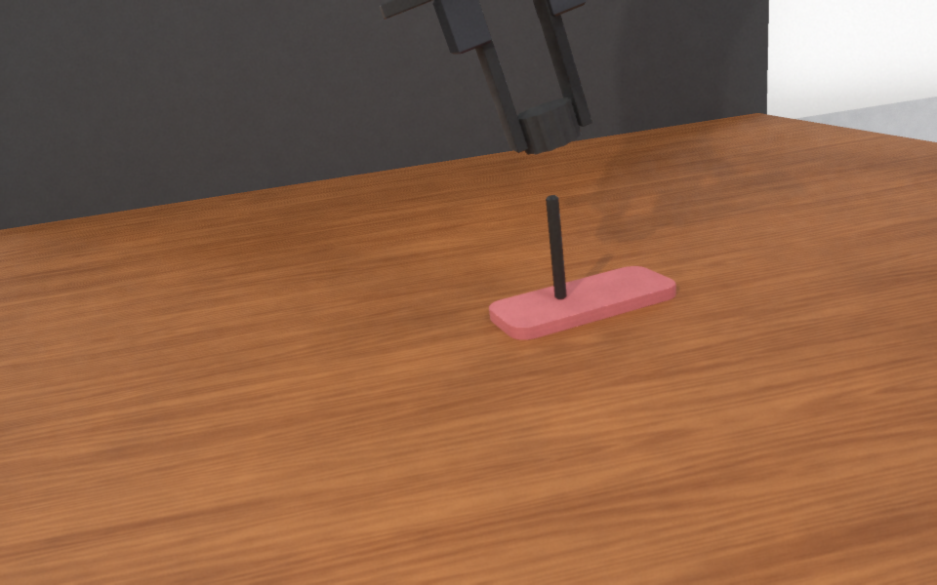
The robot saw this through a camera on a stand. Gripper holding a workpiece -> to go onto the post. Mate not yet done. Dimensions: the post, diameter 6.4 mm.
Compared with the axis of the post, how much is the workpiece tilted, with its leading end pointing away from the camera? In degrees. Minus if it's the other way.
3.2

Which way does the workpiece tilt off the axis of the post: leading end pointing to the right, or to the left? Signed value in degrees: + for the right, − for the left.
12.6

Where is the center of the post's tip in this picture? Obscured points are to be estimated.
(551, 196)

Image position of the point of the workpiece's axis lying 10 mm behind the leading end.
(546, 123)

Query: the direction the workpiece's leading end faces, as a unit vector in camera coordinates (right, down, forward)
[0.34, 0.87, 0.36]

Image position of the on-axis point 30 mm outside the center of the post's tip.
(546, 135)

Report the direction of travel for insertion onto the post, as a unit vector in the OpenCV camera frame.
[0.13, 0.93, 0.34]

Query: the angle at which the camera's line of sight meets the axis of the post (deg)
76.6

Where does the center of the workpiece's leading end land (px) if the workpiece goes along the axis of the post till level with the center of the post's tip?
(557, 195)

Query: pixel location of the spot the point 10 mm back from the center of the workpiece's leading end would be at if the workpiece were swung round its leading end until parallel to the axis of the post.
(551, 122)
